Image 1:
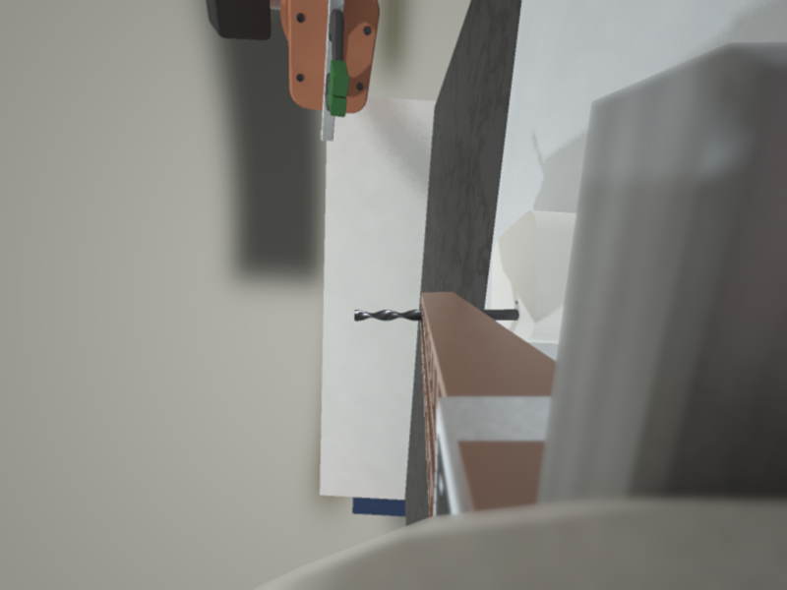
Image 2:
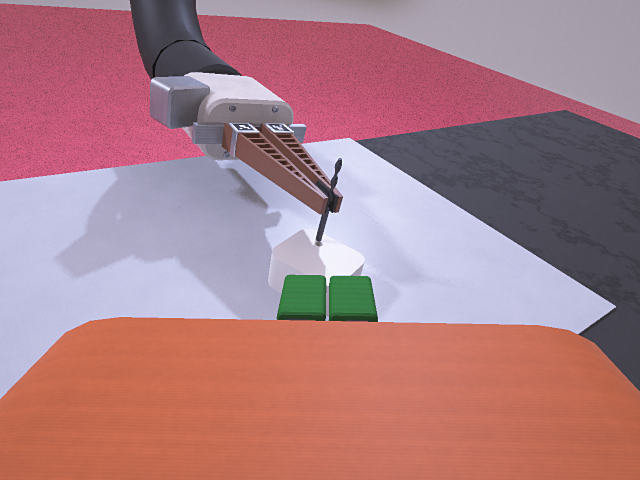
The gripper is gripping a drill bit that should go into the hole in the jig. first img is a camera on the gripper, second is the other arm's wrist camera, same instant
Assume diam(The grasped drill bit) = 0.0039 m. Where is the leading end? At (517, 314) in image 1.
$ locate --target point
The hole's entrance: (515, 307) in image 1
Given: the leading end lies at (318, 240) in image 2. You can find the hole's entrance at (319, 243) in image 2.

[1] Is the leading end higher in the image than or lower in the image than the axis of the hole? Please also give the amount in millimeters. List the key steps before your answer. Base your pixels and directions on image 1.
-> Leading end at (517, 314), hole at (515, 307)
Gap along the axis ≈ 0.3 mm
Pushed straight in, it lands at (518, 314)
Its miss has a component of 7.2 px toward the bottom of the picture
Scale that way ≈ 2.96 px/mm
Offset = 7.2 / 2.96 = 2.4 mm
Final answer: Lower, 2.4 mm
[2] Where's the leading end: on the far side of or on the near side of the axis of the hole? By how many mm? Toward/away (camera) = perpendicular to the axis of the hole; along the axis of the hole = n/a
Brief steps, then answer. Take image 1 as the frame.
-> Image 1: leading end at (517, 314), hole at (515, 307)
Image 2: leading end at (318, 240), hole at (319, 243)
Let g be the gap along the axis, d the offset away from image 1's camera, and s the offset downward in image 1
s ≈ 2.4 mm
In image 1 it looks -0.7 mm out along the axis: 0.94 g + 0.33 d = -0.7
In image 2 it looks -1.0 mm across the axis (right is positive): 0.84 d + 0.54 s = -1.0
Solving: g = 0.2 mm, d = -2.7 mm
Final answer: Near side, 2.7 mm
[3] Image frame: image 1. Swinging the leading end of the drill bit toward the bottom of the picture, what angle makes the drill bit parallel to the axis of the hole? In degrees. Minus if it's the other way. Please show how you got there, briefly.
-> Leading end at (517, 314)
50 mm back along its center line: (368, 315)
If it were straight, that would be at (368, 306)
The difference has a component of 9.5 px toward the bottom of the picture
At about 2.99 px/mm, that's 9.5 / 2.99 = 3.2 mm
Its rear end leans asin(3.2 / 50) = 4° that way, so its leading end points toward the top of the picture
Final answer: 4
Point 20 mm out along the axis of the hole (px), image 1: (457, 304)
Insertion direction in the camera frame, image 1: [1.00, 0.06, 0.01]
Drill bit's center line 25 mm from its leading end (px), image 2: (327, 205)
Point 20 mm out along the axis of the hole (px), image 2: (324, 216)
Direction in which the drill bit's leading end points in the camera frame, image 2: [-0.22, 0.83, 0.51]
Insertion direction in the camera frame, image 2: [-0.17, 0.82, 0.55]
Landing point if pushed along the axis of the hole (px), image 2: (318, 240)
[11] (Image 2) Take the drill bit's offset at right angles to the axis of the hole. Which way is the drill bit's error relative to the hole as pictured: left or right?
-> Left
